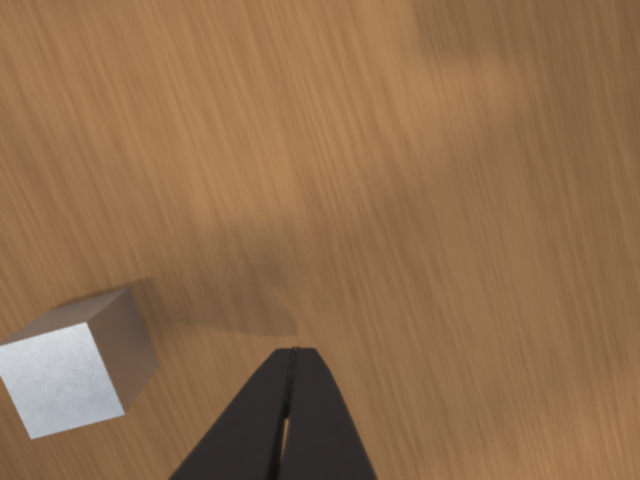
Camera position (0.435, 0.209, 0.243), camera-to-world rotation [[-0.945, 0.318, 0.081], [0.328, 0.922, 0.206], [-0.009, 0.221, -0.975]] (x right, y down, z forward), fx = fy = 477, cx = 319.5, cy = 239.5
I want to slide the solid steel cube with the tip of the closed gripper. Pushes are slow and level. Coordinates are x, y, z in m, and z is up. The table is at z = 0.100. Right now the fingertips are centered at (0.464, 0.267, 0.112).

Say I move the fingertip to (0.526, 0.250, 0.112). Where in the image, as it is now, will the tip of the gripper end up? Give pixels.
(82, 365)

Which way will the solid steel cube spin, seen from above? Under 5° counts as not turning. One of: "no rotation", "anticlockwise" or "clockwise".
clockwise
